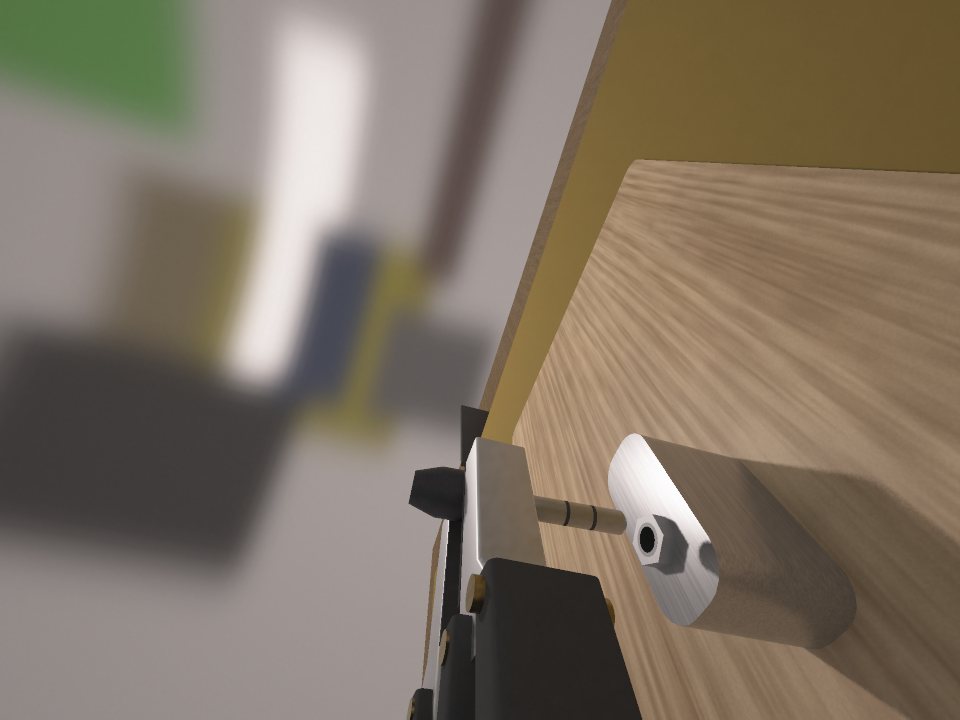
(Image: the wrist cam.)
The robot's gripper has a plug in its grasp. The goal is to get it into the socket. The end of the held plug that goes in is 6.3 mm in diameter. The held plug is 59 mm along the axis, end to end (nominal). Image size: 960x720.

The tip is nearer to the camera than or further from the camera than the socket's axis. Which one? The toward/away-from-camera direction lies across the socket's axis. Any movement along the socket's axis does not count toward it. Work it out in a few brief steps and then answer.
Tip at (622, 523), socket at (647, 539)
Gap along the axis ≈ 9.4 mm
Pushed straight in, it lands at (653, 529)
Its miss has a component of 5.6 px nearer to the camera
Scale that way ≈ 2.28 px/mm
Offset = 5.6 / 2.28 = 2.5 mm
Answer: nearer

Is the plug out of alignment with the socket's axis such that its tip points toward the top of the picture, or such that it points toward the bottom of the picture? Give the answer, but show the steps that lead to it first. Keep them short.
Tip at (622, 523)
50 mm back along its center line: (444, 492)
If it were straight, that would be at (446, 485)
The difference has a component of 7.1 px toward the bottom of the picture
At about 4.08 px/mm, that's 7.1 / 4.08 = 1.7 mm
Its back end leans asin(1.7 / 50) = 2° that way, so its tip points toward the top of the picture
Answer: up

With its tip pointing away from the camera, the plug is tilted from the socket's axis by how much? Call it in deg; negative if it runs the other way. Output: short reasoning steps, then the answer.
Tip at (622, 523)
50 mm back along its center line: (444, 492)
If it were straight, that would be at (446, 485)
The difference has a component of 1.3 px further from the camera
At about 0.51 px/mm, that's 1.3 / 0.51 = 2.5 mm
Its back end leans asin(2.5 / 50) = 3° that way, so its tip points nearer to the camera
Answer: -3
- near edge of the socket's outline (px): (654, 541)
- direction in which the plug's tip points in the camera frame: [0.97, 0.21, 0.10]
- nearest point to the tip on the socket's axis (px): (617, 533)
